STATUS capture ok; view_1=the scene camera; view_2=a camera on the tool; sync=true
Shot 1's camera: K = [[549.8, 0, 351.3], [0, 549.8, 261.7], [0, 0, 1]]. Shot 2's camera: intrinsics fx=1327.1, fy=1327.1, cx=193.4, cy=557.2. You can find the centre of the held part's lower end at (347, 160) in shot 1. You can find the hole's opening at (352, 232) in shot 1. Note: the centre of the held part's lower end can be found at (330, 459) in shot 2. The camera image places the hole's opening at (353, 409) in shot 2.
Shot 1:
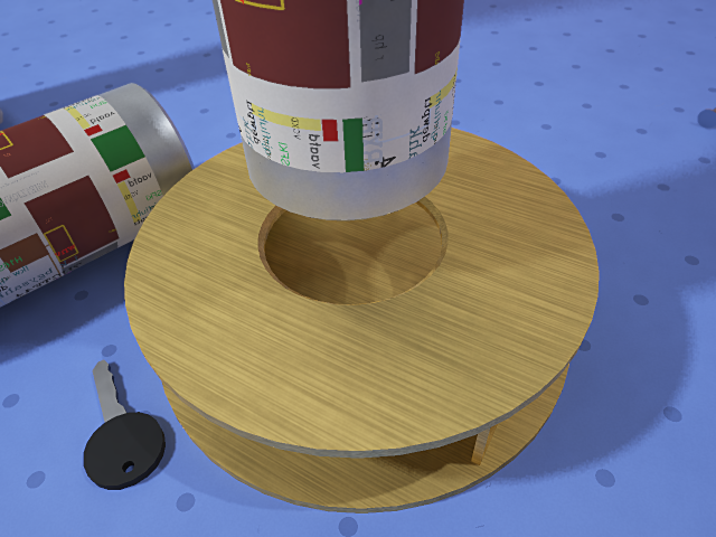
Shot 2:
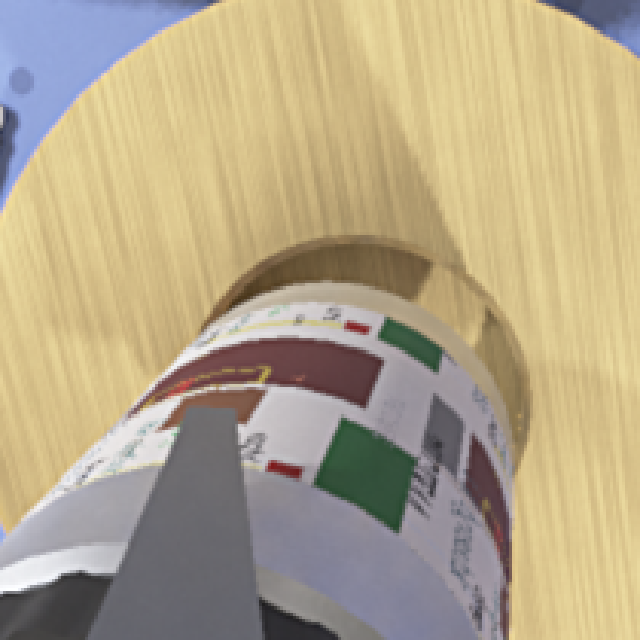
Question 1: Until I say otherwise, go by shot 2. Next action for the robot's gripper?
It's lined up and straight, so push it straight in.
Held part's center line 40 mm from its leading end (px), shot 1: (340, 37)
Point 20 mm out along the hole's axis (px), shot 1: (350, 189)
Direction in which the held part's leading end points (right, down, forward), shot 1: [0.04, 0.71, 0.71]
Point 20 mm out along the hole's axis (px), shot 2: (341, 439)
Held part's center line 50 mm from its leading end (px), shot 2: (284, 567)
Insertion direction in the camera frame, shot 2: [0.23, -0.38, 0.90]
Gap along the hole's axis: 31.9 mm
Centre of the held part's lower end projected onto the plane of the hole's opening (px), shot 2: (351, 409)
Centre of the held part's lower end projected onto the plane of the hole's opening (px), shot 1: (351, 233)
